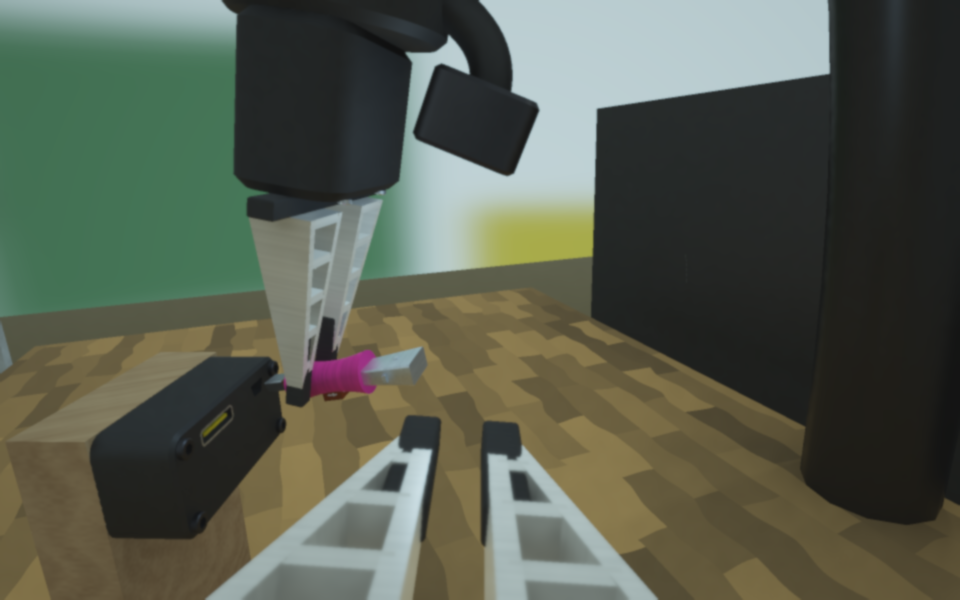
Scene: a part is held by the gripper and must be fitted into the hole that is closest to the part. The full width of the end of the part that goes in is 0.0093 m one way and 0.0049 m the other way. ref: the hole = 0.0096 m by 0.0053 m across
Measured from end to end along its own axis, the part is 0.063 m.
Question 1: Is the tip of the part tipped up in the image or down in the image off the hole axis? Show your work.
Tip at [271, 384]
50 mm back along its center line: [386, 369]
If it were straight, that would be at [393, 383]
The difference has a component of 14.3 px up in the image
At about 2.58 px/mm, that's 14.3 / 2.58 = 5.5 mm
Its rear end leans asin(5.5 / 50) = 6° that way, so its tip points down in the image
So: Down

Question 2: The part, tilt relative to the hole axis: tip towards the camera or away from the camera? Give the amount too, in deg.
Away, 10°

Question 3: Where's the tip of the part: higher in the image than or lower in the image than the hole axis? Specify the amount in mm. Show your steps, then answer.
Tip at [271, 384], hole at [257, 387]
Gap along the axis ≈ 5.3 mm
Pushed straight in, it lands at [258, 384]
Its miss has a component of 3.6 px up in the image
Scale that way ≈ 2.51 px/mm
Offset = 3.6 / 2.51 = 1.4 mm
So: Higher, 1.4 mm

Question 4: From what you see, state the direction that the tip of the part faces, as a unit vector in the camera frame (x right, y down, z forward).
[-0.97, 0.15, 0.21]

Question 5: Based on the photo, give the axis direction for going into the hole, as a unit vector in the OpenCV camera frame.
[-1.00, 0.01, 0.06]

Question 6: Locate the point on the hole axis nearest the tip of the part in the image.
[270, 387]
